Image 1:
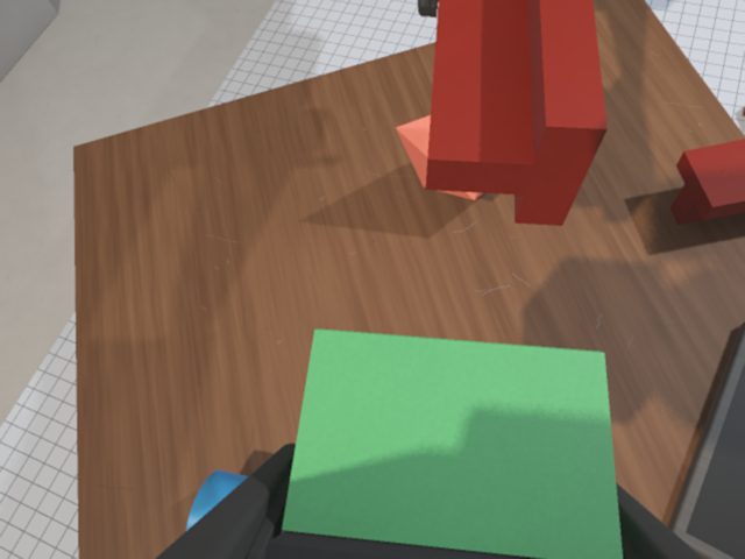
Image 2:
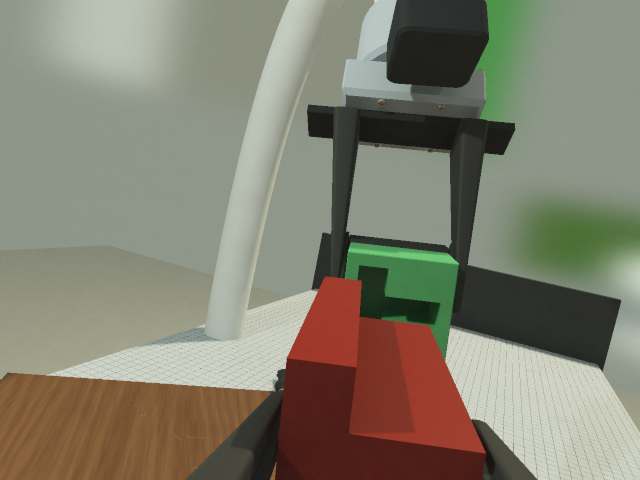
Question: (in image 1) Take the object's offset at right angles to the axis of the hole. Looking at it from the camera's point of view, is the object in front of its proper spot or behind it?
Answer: front

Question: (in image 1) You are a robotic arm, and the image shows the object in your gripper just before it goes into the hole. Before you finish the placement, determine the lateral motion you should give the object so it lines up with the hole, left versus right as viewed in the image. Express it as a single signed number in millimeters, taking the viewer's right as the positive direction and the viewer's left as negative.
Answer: -12 mm

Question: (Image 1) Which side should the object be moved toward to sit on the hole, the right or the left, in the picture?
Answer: left

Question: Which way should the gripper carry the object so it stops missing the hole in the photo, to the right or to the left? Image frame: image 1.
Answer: It should carry it to the left.
